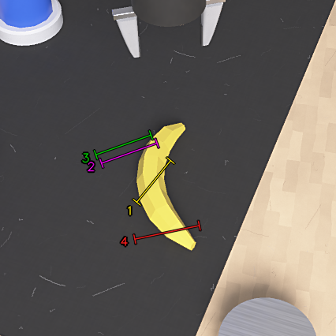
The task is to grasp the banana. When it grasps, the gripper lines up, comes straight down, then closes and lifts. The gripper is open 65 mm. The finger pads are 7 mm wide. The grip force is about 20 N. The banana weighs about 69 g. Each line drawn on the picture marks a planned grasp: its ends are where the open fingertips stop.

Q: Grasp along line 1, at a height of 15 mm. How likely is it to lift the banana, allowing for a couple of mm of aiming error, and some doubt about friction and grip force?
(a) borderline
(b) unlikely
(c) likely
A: b
